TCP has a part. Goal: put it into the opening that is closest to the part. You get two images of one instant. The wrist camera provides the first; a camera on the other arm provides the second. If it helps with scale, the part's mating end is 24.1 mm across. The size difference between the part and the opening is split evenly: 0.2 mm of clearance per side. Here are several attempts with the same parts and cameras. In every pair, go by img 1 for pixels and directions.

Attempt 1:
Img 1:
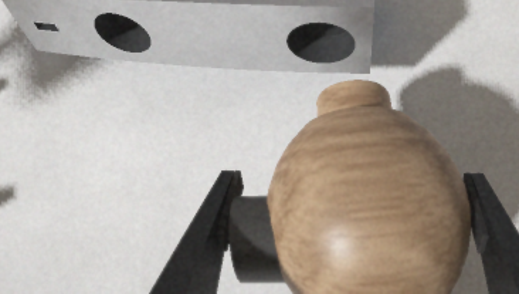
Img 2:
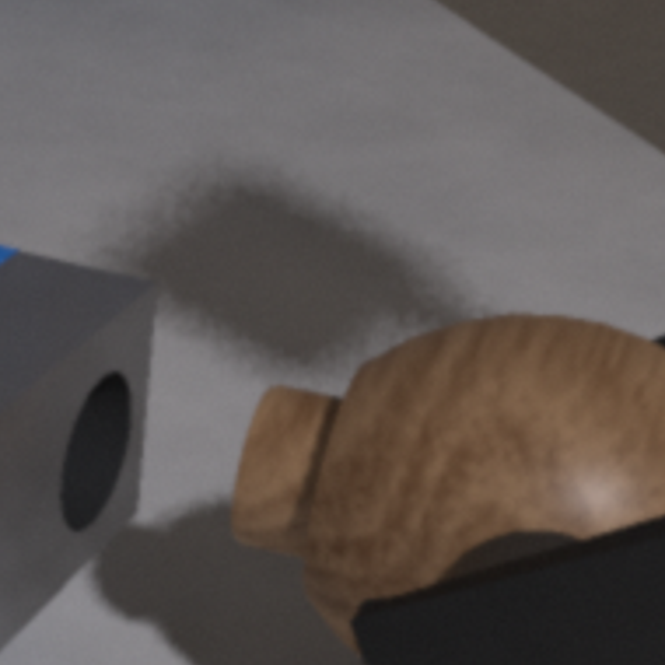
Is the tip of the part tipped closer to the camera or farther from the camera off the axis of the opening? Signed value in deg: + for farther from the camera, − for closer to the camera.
0
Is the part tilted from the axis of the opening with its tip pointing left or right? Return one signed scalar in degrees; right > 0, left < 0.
-6

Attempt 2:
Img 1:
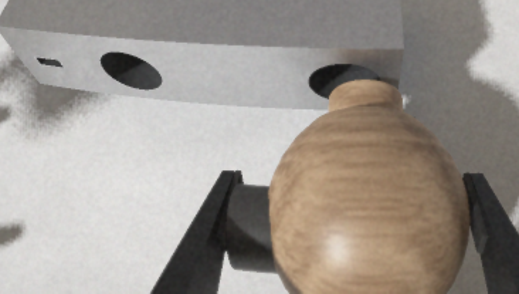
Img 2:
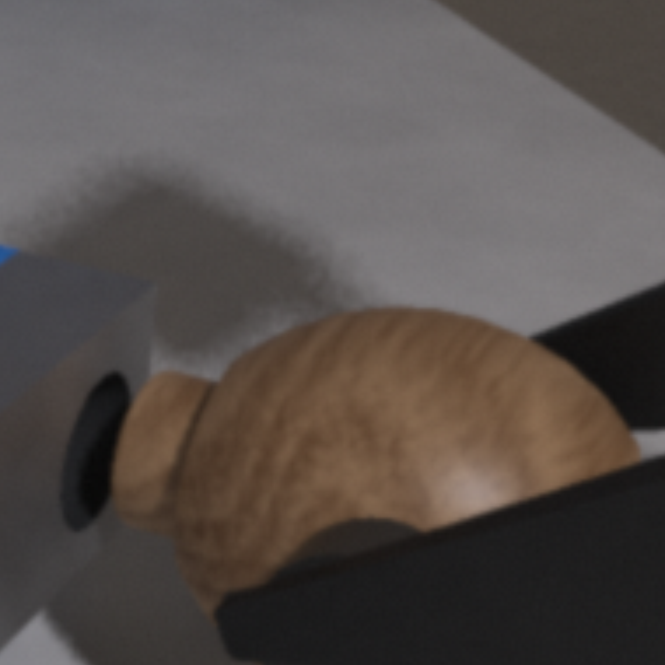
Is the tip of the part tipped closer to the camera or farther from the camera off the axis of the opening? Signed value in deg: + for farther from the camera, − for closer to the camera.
0
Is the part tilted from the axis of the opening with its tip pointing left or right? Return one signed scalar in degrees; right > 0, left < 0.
0

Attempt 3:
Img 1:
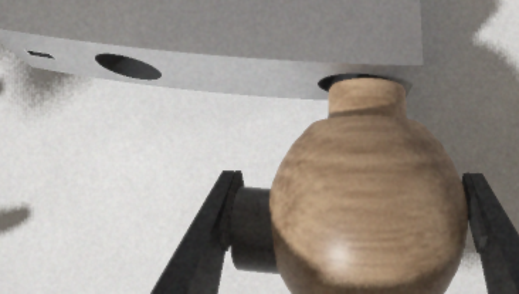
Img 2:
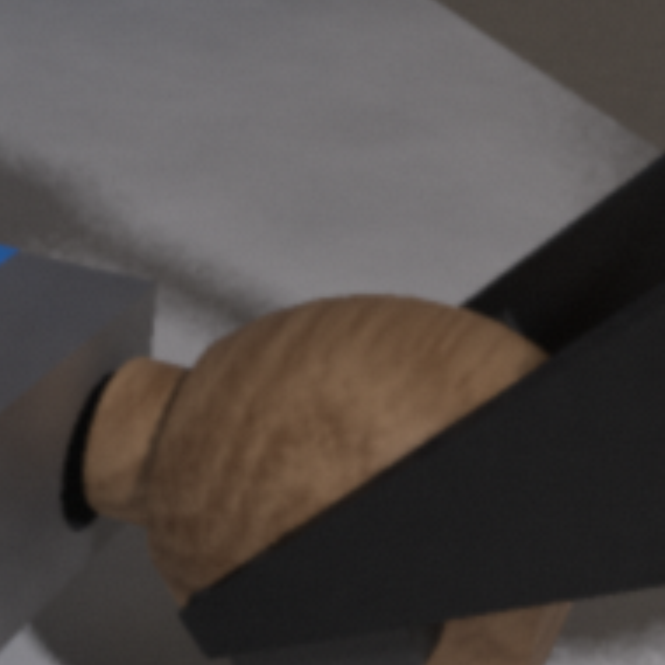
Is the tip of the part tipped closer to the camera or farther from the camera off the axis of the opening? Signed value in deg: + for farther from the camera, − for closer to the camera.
-1
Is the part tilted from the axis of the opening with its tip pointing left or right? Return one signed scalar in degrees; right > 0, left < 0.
0

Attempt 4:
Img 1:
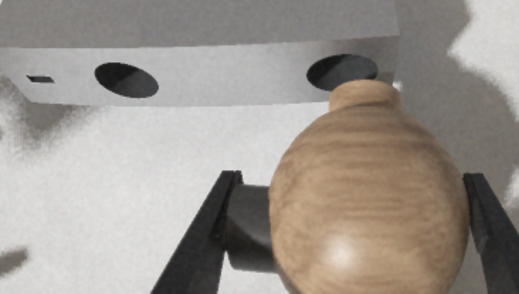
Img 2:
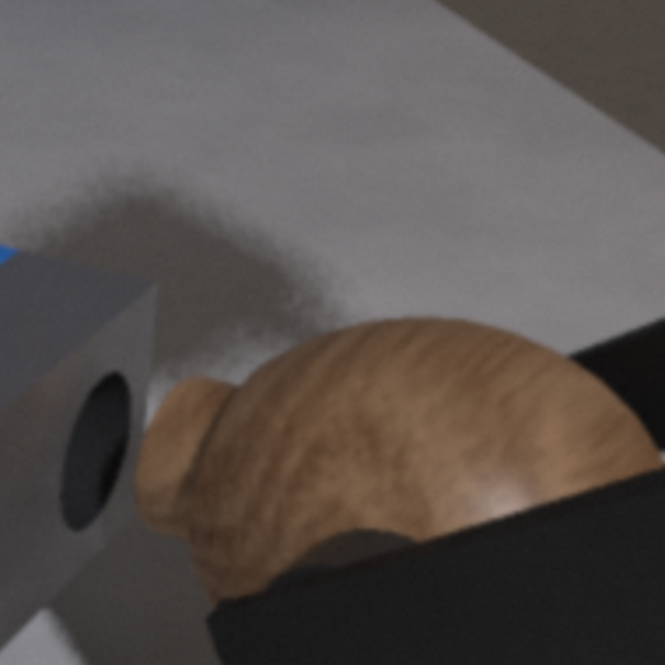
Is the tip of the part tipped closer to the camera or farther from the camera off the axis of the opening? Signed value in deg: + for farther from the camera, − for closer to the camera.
1
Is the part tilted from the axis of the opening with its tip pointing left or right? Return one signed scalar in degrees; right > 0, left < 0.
6

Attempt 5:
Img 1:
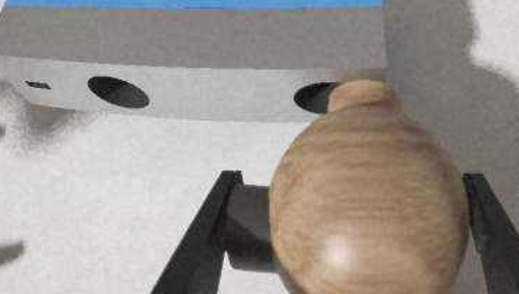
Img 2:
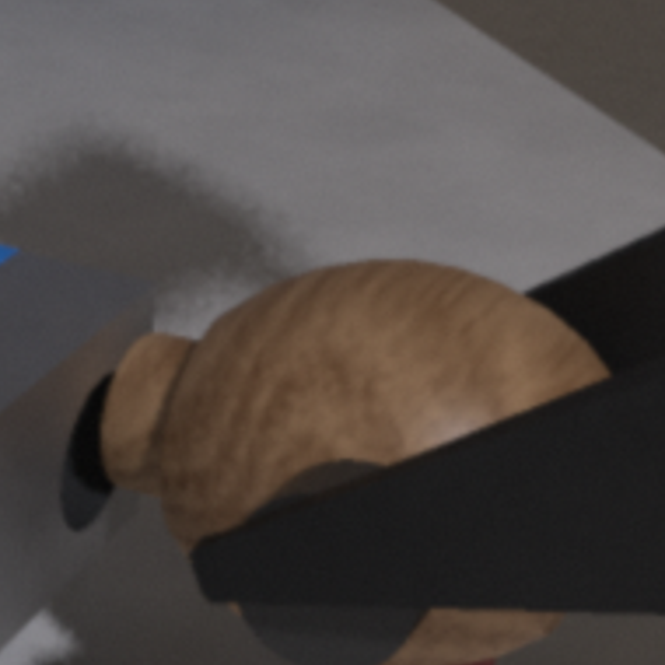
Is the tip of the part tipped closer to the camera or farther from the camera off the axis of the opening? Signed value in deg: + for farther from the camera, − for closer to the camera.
2
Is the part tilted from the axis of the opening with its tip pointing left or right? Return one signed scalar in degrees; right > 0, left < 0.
2

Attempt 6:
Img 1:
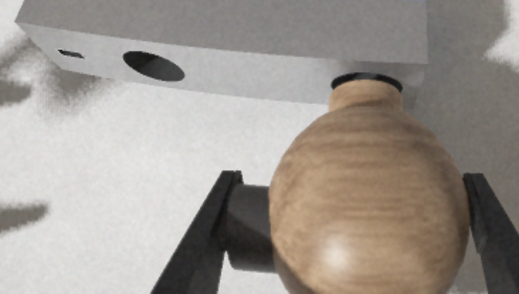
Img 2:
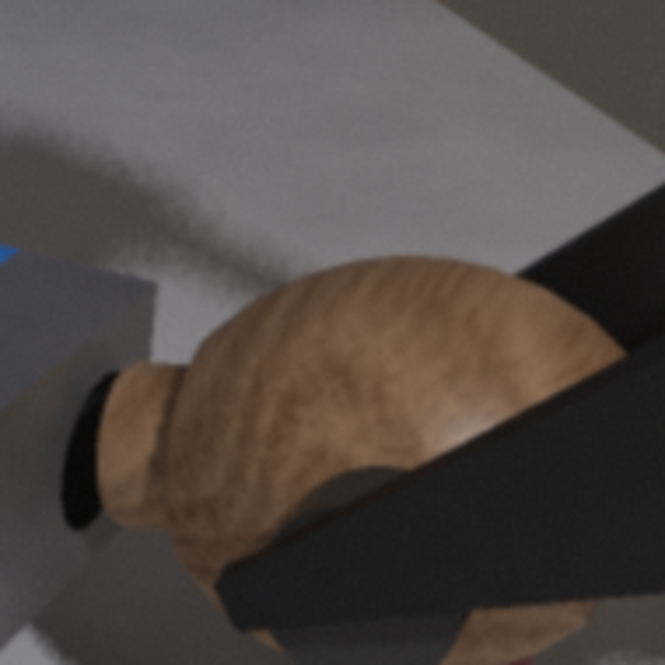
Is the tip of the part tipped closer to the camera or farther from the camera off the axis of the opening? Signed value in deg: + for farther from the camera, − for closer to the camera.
8
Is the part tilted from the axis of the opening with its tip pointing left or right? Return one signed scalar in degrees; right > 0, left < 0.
-3
